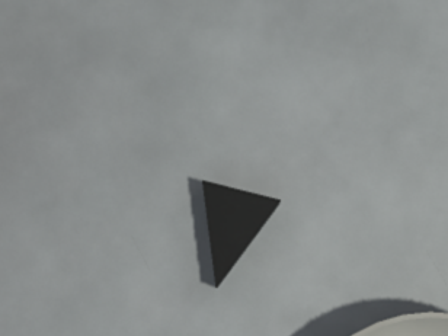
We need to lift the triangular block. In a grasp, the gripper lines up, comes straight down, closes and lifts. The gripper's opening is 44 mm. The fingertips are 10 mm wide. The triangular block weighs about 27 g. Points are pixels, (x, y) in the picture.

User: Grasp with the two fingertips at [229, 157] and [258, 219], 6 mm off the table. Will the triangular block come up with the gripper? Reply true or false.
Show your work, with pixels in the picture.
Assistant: Way in: a finger hits the triangular block at [268, 215].
Answer: false
